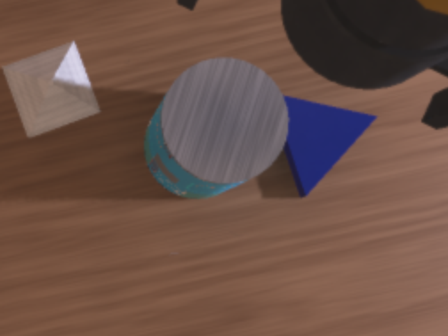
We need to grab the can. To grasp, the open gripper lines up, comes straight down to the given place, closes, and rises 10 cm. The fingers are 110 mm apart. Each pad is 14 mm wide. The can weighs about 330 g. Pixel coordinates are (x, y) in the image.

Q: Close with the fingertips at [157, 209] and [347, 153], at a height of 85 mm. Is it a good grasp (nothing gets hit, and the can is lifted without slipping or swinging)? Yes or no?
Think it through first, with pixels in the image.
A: Way in: clear.
The fingers overlap it by 37 mm from their tips.
They meet a corner or a slope.
That's too steep for friction to hold.
Answer: No
